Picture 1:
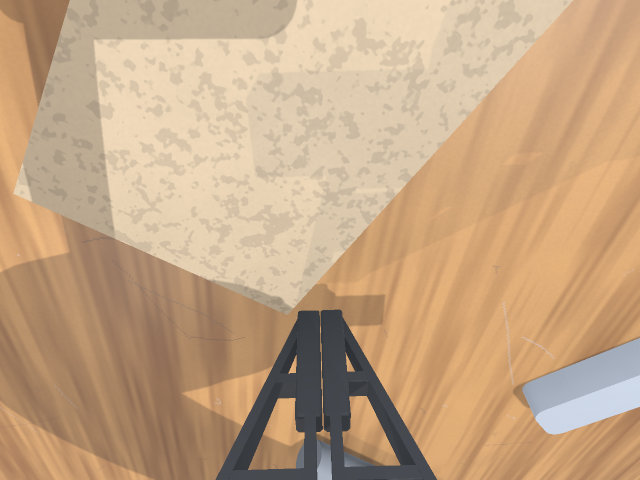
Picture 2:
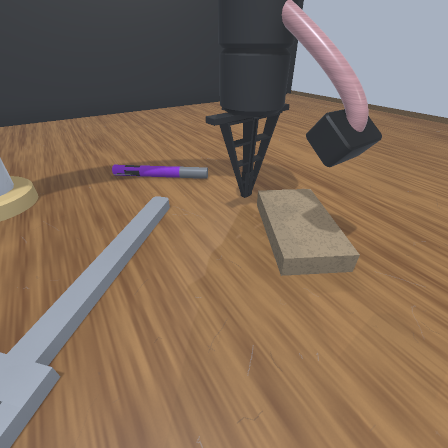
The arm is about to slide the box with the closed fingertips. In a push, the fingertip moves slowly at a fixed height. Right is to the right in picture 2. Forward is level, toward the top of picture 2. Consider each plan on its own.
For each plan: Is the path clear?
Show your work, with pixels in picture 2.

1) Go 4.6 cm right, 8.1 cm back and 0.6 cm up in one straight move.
Path of the gripper's tip: (246, 195) to (300, 232)
Height above the table: 1.1 cm to 1.7 cm
After 1.0 cm, a finger hits the box at (258, 191).
Answer: No

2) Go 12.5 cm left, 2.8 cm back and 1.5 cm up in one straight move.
Path of the gripper's tip: (246, 195) to (134, 195)
Height above the table: 1.1 cm to 2.6 cm
Nothing is in the way.
Answer: Yes

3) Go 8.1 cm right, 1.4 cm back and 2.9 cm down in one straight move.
Path of the gripper's tip: (246, 195) to (310, 221)
Height above the table: 1.1 cm to -1.8 cm
After 1.0 cm, a finger hits the box at (258, 190).
Answer: No
